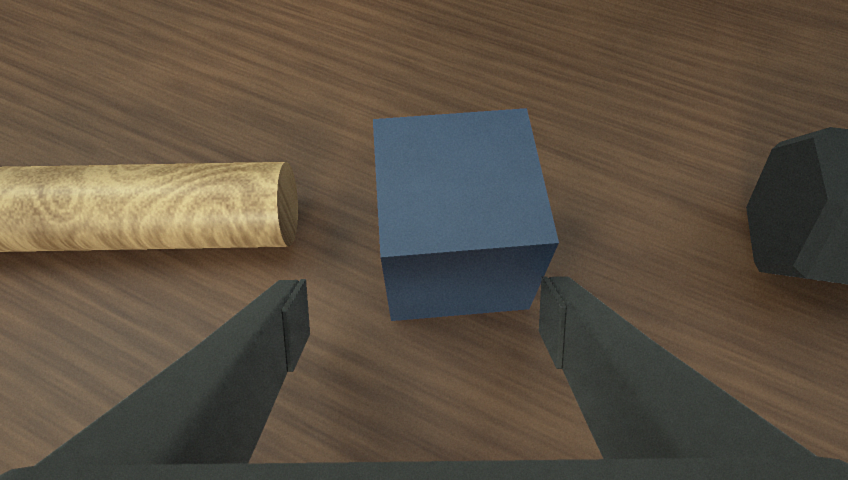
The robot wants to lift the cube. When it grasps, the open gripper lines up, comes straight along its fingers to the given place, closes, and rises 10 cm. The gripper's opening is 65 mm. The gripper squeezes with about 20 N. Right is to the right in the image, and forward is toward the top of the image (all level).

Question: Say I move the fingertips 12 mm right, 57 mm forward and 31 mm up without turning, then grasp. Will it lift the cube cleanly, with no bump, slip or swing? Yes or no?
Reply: No

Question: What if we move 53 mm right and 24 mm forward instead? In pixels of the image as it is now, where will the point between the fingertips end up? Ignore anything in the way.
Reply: [601, 231]
